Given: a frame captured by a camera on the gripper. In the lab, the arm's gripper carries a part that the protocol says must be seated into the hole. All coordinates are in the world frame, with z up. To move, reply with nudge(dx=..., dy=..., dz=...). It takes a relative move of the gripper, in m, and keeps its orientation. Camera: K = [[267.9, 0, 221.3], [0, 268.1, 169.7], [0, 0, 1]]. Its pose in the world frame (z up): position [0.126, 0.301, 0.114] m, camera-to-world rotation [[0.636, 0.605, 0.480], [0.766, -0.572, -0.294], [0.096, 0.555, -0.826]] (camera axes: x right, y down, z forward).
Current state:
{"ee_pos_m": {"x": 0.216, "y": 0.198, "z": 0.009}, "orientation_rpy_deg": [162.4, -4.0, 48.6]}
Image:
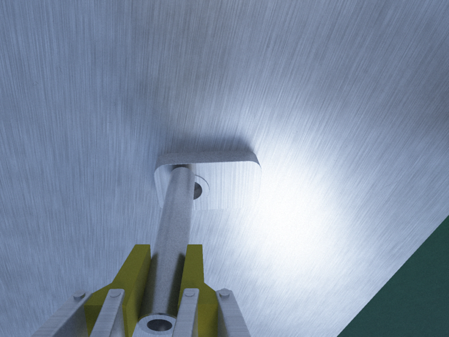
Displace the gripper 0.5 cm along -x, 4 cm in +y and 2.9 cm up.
nudge(dx=-0.005, dy=0.040, dz=0.029)
